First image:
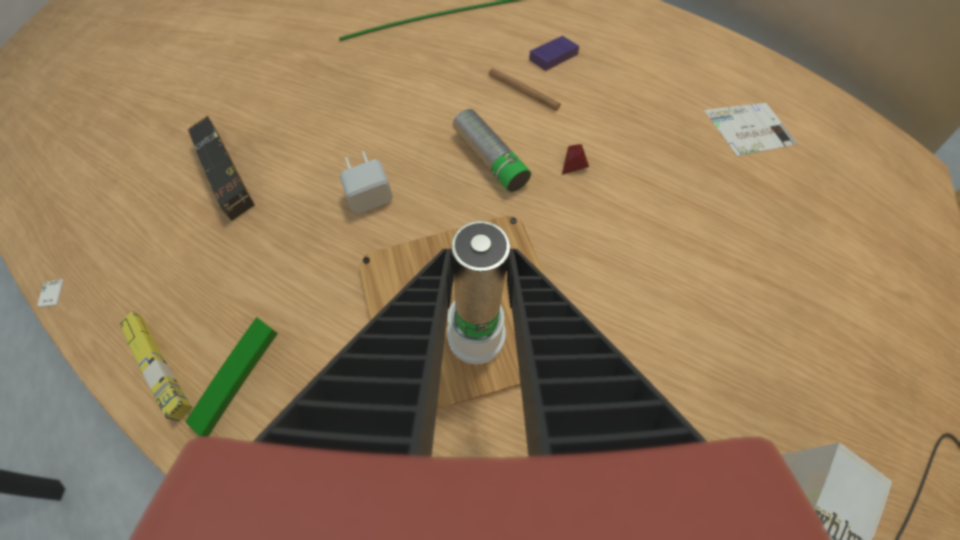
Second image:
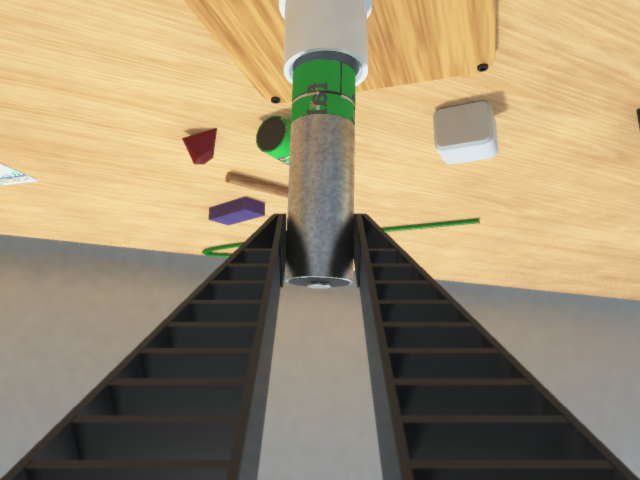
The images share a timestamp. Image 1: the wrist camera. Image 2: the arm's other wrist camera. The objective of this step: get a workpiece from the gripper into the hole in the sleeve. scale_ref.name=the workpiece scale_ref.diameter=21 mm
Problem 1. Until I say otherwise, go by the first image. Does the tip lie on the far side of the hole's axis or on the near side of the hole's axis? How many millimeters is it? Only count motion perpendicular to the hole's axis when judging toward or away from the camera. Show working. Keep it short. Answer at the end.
The first image: tip at (477, 318), hole at (476, 317)
The second image: tip at (324, 75), hole at (325, 72)
Let g be the gap along the axis, d the offset away from the first image's camera, and s the offset to the right in the first image
s ≈ 0.5 mm
In the first image it looks -0.6 mm out along the axis: 0.34 g + 0.94 d = -0.6
In the second image it looks 1.0 mm out along the axis: 0.85 g + 0.52 d + 0.01 s = 1.0
Solving: g = 2.0 mm, d = -1.4 mm
Answer: near side, 1.4 mm
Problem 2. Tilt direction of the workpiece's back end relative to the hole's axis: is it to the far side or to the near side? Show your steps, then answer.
Tip at (477, 318)
50 mm back along its center line: (479, 270)
If it were straight, that would be at (476, 274)
The difference has a component of 3.9 px to the far side
At about 2.27 px/mm, that's 3.9 / 2.27 = 1.7 mm
Its back end leans asin(1.7 / 50) = 2° that way, so its tip points to the near side
Answer: far side
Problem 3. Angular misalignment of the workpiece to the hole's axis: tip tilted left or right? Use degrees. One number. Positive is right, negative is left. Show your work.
Tip at (477, 318)
50 mm back along its center line: (479, 270)
If it were straight, that would be at (476, 274)
The difference has a component of 3.3 px right
At about 2.52 px/mm, that's 3.3 / 2.52 = 1.3 mm
Its back end leans asin(1.3 / 50) = 1° that way, so its tip points left
Answer: -1
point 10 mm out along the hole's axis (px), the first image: (475, 310)
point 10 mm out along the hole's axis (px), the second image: (325, 98)
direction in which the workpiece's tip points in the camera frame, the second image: [0.03, -0.98, 0.22]
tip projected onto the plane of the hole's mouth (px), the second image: (324, 69)
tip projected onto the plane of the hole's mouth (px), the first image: (477, 319)
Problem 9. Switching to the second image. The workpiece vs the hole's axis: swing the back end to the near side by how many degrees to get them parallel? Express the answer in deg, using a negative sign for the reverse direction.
2
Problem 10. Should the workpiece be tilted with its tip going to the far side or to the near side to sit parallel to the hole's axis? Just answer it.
far side
